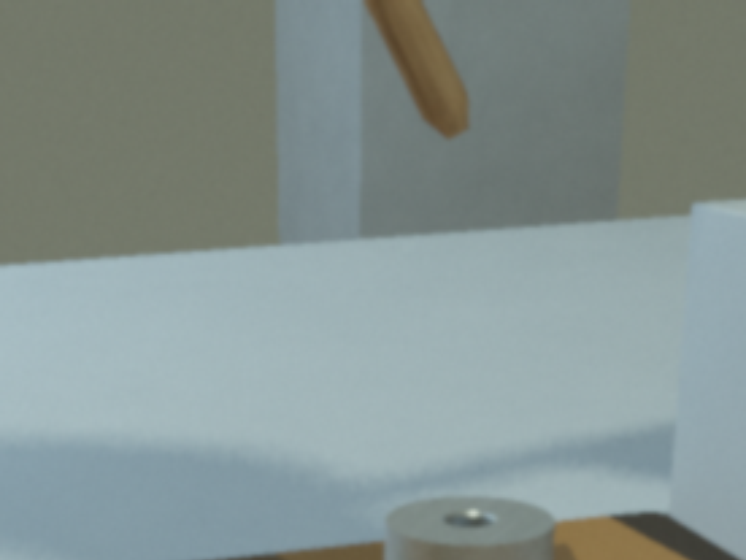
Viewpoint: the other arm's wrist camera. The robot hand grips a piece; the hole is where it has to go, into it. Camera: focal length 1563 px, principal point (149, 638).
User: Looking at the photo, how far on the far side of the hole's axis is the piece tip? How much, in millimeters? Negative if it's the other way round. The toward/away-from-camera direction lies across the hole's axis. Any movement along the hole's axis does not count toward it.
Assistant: 4.4
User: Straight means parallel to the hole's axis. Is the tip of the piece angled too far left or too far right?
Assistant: Too far right
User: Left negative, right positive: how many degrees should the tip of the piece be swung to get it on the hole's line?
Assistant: -27.8°
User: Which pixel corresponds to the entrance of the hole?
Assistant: (469, 519)
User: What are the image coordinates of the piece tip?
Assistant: (458, 133)
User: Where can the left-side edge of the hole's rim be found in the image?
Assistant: (444, 519)
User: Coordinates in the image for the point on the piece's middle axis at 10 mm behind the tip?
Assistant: (418, 53)
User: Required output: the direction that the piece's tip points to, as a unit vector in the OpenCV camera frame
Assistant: [0.50, 0.83, 0.24]
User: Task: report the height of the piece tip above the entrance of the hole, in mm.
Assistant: 44.9
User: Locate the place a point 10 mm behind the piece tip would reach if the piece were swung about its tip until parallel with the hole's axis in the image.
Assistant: (461, 40)
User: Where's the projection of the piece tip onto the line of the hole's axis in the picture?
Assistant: (480, 135)
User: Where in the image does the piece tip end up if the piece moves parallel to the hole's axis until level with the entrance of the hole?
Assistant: (450, 508)
